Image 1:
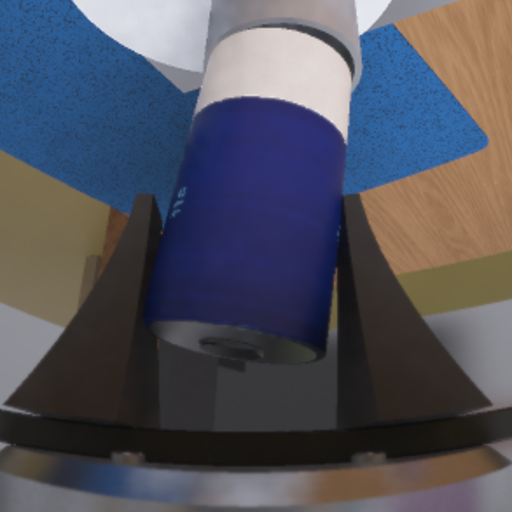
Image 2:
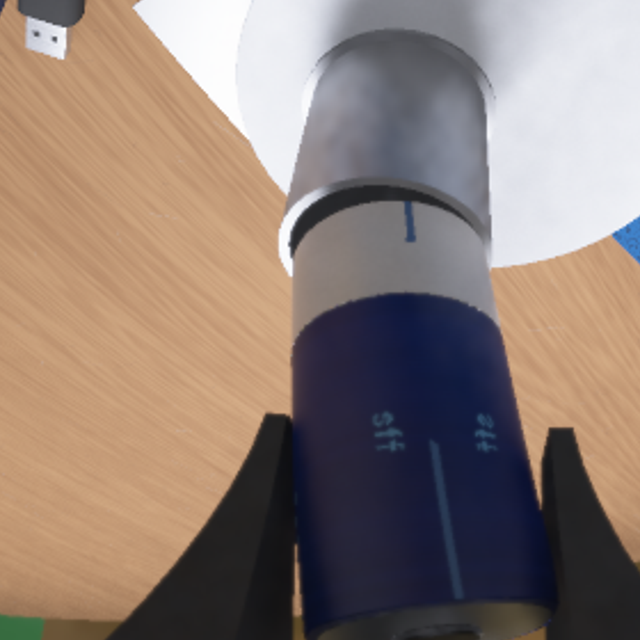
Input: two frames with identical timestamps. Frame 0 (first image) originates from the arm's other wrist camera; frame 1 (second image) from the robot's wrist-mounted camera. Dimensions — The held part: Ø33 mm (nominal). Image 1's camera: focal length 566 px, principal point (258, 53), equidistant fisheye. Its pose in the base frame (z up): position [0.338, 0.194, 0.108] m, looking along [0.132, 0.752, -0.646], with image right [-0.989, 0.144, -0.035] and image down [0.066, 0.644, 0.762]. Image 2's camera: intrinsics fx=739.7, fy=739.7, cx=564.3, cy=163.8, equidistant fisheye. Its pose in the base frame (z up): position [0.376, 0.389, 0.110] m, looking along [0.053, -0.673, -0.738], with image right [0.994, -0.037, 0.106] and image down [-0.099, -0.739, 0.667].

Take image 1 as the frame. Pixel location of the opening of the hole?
(282, 72)
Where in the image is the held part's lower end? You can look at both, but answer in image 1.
(279, 76)
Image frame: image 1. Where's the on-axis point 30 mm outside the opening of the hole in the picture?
(281, 189)
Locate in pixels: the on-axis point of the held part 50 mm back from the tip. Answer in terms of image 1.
(242, 288)
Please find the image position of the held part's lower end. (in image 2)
(389, 268)
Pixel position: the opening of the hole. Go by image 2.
(385, 256)
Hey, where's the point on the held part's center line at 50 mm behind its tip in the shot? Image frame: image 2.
(423, 555)
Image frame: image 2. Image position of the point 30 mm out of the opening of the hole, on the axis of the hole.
(375, 411)
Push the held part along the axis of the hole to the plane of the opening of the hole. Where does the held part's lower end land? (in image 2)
(390, 259)
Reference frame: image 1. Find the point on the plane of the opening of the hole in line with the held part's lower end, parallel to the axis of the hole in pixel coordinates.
(279, 70)
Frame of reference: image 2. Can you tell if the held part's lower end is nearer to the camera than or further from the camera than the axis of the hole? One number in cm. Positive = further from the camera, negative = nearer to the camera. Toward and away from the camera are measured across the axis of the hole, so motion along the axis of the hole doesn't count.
0.07
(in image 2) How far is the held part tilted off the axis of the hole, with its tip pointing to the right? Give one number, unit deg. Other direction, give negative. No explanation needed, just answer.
-7
